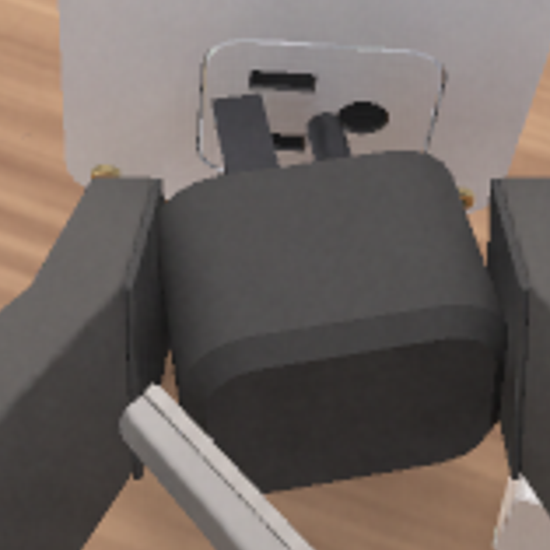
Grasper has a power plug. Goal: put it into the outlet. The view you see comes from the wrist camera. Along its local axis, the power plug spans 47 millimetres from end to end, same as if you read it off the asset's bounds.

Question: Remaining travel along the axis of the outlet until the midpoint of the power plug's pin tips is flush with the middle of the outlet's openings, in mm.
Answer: 3.1 mm
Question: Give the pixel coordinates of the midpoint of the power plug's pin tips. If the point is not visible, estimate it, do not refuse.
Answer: (278, 130)
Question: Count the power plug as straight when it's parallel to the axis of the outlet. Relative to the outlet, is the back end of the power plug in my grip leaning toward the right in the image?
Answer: Yes
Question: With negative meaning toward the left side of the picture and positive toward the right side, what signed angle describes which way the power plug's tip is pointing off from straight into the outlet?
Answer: -11°
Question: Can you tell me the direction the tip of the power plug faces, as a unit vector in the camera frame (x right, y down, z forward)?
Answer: [-0.19, -0.66, 0.72]
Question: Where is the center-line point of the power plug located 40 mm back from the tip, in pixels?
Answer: (340, 371)
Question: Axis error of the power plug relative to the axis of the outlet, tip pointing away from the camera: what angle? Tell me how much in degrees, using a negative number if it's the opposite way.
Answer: 11
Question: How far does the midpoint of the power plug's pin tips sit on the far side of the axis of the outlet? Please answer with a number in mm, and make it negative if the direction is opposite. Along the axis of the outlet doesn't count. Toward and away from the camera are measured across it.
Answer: -0.6
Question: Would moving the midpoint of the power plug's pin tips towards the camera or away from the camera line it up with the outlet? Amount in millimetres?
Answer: away, 0.6 mm
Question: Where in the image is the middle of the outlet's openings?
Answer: (317, 115)
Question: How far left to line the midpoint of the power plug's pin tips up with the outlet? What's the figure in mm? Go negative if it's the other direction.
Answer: -5.1
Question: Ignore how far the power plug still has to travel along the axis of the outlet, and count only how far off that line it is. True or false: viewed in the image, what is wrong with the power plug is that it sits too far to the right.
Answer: False
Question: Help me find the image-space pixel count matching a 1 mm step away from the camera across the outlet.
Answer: 4.7
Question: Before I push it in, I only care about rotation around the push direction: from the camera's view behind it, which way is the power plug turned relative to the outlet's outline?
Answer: Counterclockwise
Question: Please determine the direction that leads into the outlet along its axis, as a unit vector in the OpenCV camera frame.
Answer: [0.00, -0.80, 0.60]
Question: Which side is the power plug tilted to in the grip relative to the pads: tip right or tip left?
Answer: left
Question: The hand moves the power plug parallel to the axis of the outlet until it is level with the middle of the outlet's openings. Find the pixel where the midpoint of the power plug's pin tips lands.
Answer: (278, 111)
